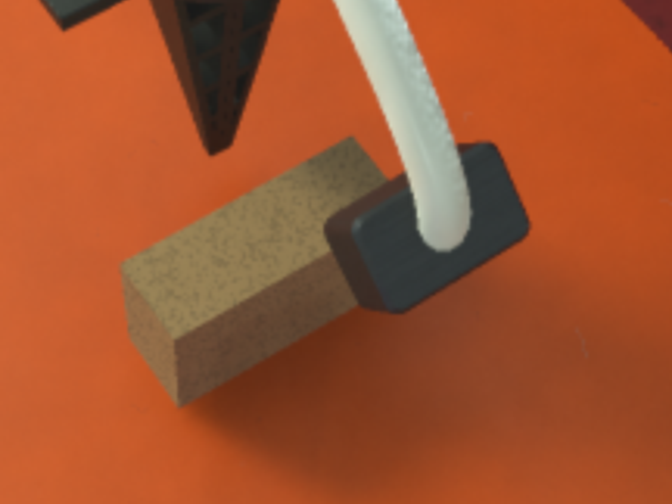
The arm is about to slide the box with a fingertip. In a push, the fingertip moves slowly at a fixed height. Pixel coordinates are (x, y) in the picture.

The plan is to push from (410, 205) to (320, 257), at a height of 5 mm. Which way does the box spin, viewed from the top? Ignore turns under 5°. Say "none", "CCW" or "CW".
none
